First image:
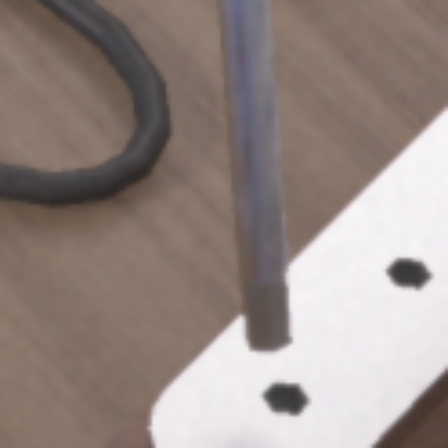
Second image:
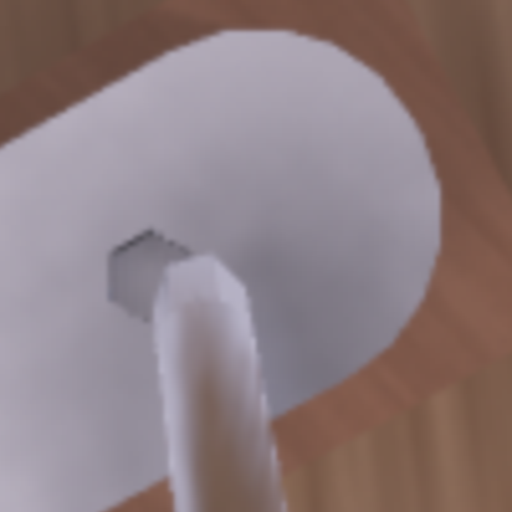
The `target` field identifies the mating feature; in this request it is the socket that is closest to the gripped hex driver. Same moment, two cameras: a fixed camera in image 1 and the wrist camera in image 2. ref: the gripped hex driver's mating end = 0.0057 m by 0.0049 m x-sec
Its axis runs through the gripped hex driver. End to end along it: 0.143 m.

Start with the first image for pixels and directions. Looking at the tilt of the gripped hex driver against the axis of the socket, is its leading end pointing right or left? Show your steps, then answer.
Leading end at [268, 343]
30 mm back along its center line: [252, 124]
If it were straight, that would be at [309, 164]
The difference has a component of 65.3 px left
At about 9.11 px/mm, that's 65.3 / 9.11 = 7.2 mm
Its back end leans asin(7.2 / 30) = 14° that way, so its leading end points right
=> right
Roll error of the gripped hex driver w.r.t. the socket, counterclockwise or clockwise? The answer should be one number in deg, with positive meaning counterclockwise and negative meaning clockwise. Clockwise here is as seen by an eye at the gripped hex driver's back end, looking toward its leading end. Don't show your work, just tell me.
-14
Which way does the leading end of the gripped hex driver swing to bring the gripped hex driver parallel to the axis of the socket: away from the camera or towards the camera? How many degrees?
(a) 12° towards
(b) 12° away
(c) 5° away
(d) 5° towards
b
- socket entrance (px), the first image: [286, 398]
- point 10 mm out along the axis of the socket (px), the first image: [299, 342]
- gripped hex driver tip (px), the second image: [198, 295]
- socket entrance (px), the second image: [150, 276]
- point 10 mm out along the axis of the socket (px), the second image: [145, 271]
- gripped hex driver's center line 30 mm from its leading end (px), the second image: [223, 461]
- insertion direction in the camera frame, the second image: [0.10, -0.10, 0.99]
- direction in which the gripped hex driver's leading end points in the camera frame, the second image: [0.03, -0.41, 0.91]
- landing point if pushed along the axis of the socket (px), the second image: [201, 299]
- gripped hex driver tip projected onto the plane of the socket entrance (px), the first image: [256, 397]
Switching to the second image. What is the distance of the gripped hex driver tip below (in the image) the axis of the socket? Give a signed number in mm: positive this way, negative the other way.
+1.4
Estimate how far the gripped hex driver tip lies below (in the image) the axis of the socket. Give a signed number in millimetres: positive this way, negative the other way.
+1.4
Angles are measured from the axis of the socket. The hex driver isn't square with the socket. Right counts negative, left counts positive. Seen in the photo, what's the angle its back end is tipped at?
-4°
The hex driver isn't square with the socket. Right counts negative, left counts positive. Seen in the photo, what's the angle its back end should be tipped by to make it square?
4°
